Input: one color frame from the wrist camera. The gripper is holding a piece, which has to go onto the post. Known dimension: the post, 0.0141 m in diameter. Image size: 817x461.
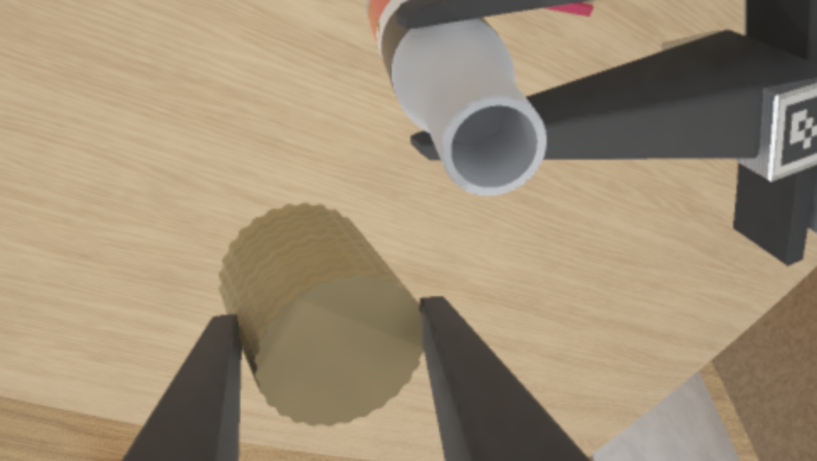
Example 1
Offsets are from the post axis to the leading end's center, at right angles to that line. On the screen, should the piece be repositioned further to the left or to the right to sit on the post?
It should be repositioned further to the right.
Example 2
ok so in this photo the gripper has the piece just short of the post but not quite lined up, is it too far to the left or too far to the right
too far to the left
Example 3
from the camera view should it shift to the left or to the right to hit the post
to the right
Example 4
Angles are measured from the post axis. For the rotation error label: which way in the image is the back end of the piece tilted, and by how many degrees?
Right, 16°
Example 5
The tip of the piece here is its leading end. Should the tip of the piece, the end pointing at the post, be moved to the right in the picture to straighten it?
Yes
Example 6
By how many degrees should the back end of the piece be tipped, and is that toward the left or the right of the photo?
16°, toward the left.
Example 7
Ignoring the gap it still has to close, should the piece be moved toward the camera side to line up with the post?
Yes
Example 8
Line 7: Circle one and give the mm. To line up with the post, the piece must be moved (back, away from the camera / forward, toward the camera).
Forward, toward the camera, 9.1 mm
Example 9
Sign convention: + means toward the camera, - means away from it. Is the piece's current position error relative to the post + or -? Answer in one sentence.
The error is -.
